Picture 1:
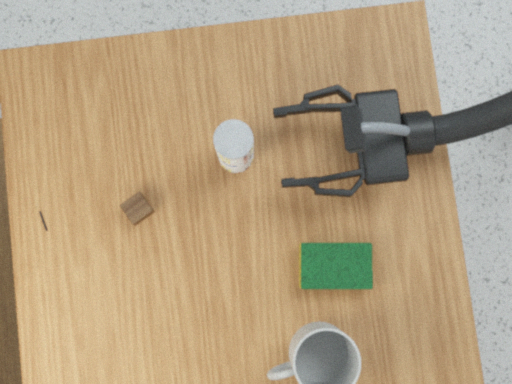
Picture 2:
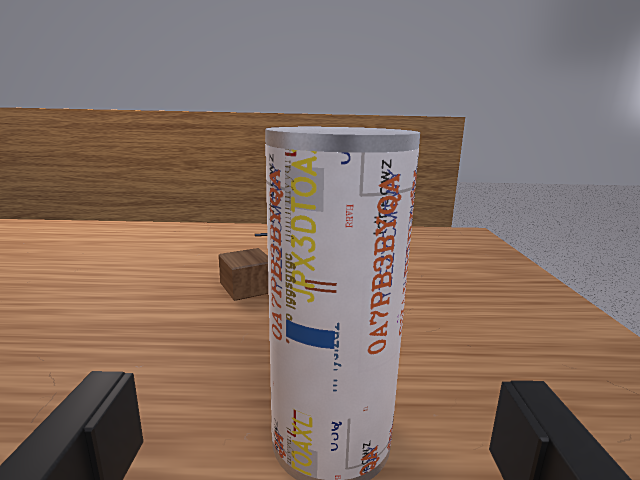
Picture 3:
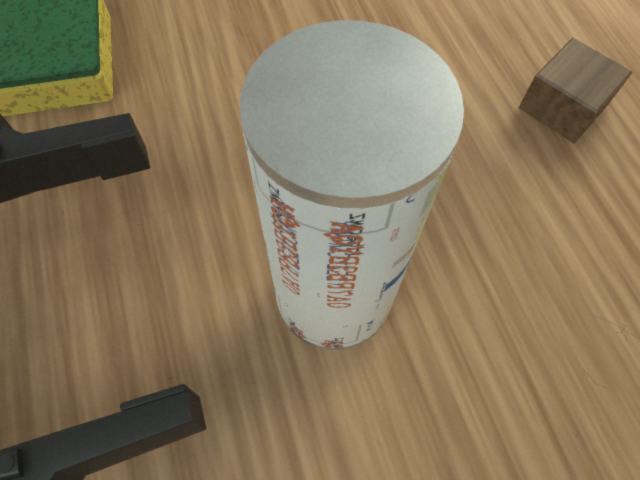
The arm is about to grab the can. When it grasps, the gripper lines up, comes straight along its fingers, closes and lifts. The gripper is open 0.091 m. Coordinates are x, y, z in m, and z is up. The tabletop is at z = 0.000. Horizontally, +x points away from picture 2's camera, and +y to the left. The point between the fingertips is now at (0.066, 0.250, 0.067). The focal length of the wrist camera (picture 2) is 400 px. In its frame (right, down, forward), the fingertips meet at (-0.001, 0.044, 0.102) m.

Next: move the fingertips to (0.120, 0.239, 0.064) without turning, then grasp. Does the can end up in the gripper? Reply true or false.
true

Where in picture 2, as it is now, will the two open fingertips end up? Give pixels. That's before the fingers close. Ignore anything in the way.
(228, 315) and (463, 320)

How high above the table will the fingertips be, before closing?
0.064 m

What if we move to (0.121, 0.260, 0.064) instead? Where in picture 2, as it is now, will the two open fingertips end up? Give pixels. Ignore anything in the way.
(174, 313) and (408, 318)

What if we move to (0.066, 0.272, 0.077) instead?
(44, 374) and (410, 382)

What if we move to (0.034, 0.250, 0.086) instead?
(38, 454) and (590, 467)

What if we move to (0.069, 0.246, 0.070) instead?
(155, 389) and (504, 397)
